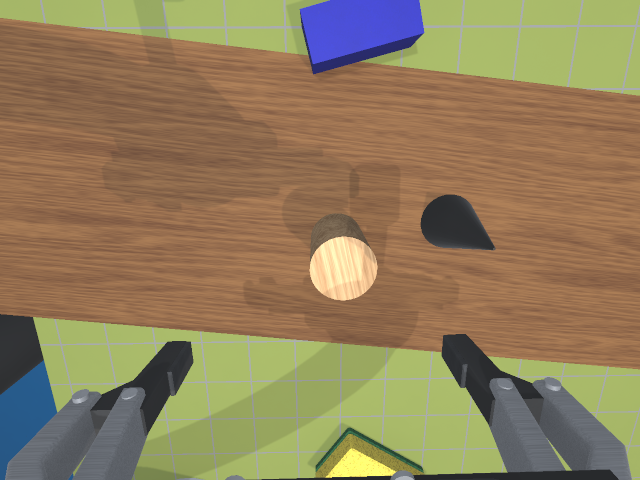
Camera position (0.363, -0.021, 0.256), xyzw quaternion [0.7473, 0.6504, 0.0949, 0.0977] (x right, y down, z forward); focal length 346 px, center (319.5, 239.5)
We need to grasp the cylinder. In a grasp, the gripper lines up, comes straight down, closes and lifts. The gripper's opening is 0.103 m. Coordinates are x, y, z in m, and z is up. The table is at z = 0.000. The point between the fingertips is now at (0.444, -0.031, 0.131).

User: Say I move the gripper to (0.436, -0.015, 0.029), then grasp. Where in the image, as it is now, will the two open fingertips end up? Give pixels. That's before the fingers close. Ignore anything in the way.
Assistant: (262, 252) and (412, 249)

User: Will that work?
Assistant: Yes.
